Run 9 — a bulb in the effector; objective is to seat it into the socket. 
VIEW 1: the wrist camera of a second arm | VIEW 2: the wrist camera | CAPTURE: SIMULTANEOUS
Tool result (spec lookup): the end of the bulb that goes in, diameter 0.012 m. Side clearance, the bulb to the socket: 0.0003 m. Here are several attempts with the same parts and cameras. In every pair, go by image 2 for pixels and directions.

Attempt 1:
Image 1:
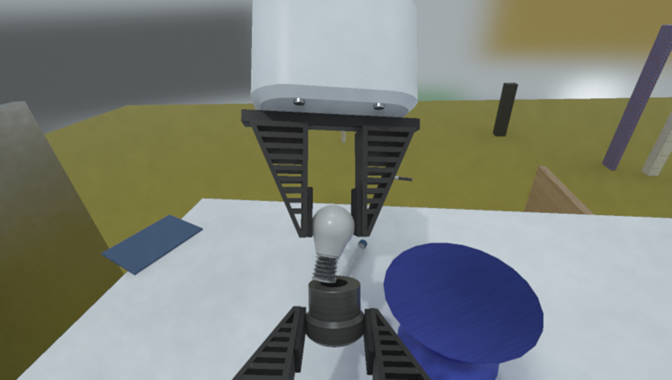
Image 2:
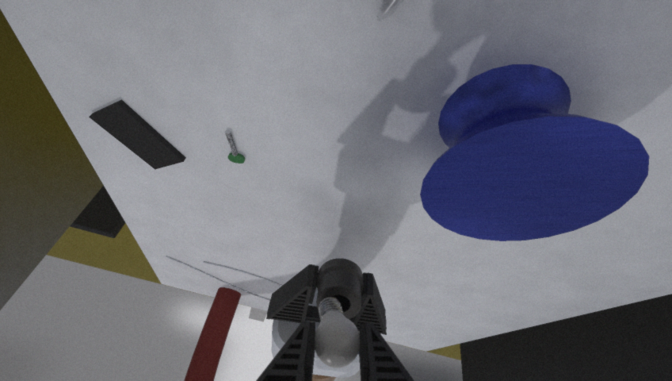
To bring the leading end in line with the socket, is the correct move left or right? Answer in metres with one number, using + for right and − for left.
0.0050
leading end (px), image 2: (329, 306)

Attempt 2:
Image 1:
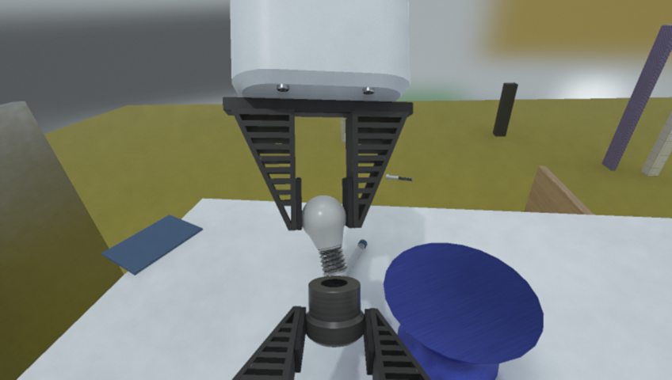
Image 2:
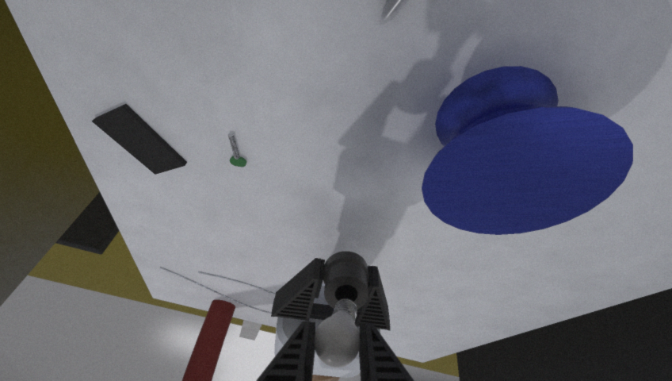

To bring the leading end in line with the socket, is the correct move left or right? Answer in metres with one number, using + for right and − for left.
0.0001
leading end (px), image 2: (346, 308)

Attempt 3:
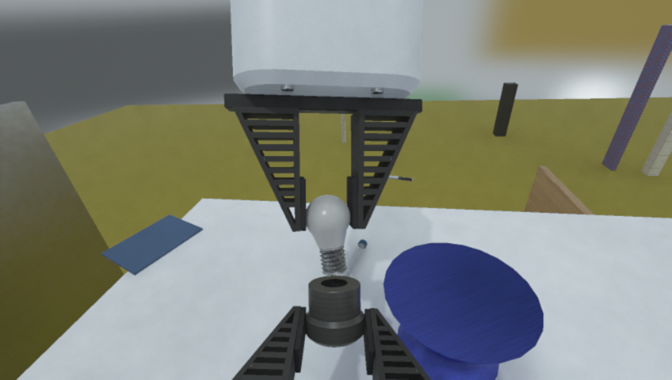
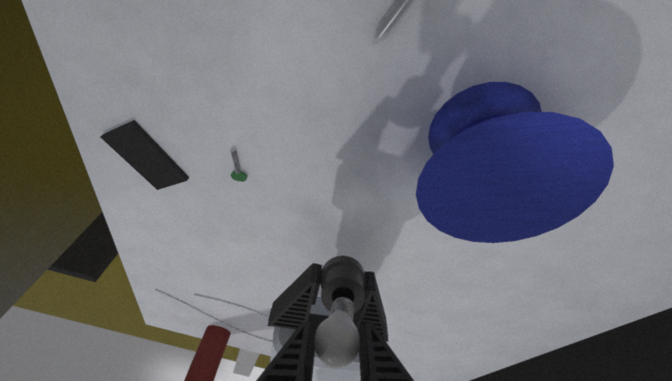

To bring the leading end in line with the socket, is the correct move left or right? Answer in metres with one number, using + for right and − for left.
0.0000
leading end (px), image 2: (343, 306)

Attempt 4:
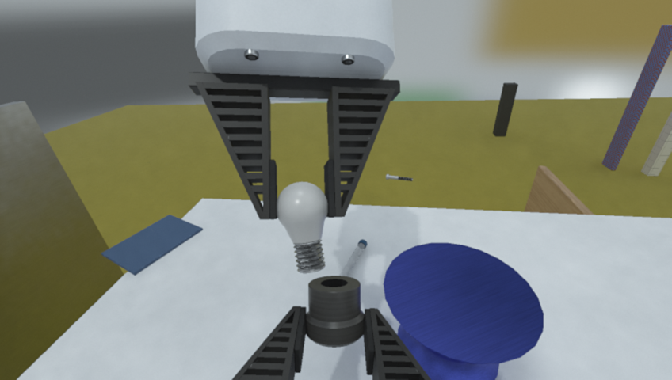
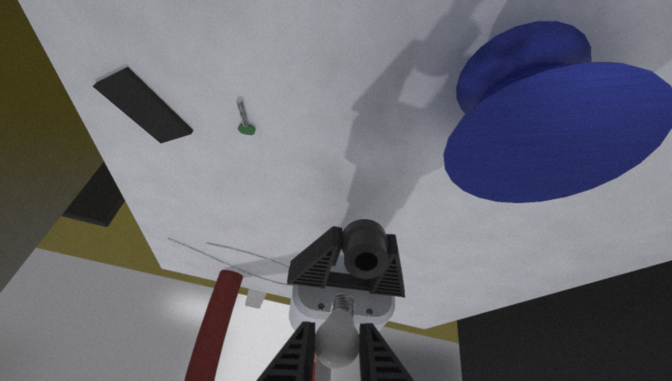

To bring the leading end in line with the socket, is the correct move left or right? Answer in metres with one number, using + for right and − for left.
0.0130
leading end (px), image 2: (344, 300)

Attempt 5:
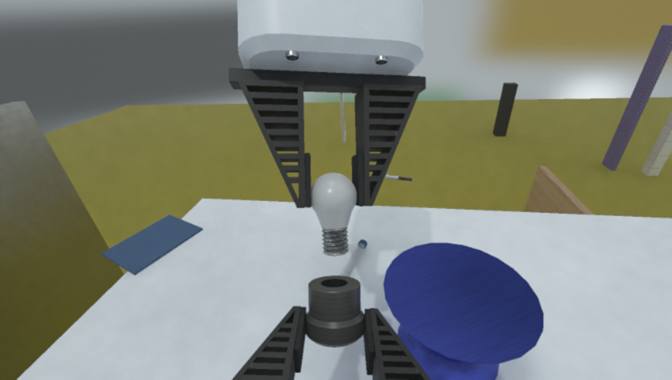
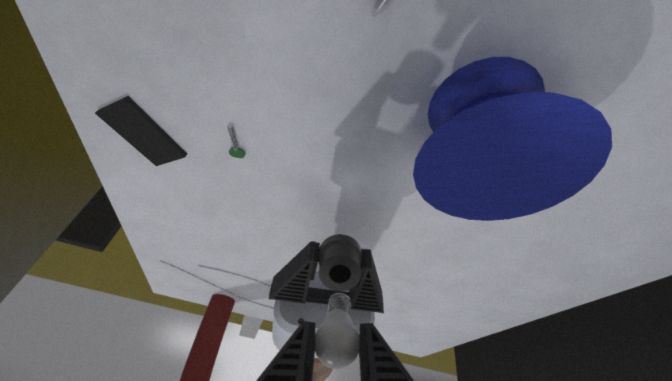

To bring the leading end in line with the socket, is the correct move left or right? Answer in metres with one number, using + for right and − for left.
-0.0001
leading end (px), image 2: (339, 300)

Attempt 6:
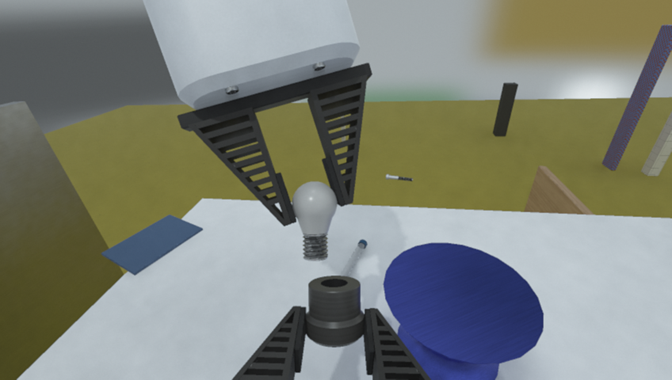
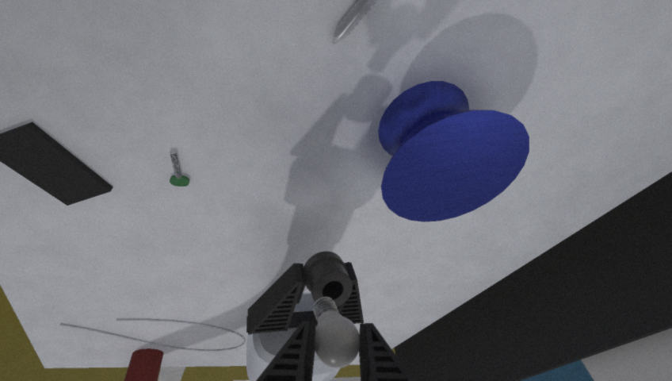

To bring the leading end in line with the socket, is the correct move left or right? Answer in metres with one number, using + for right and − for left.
0.0079
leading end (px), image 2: (323, 305)
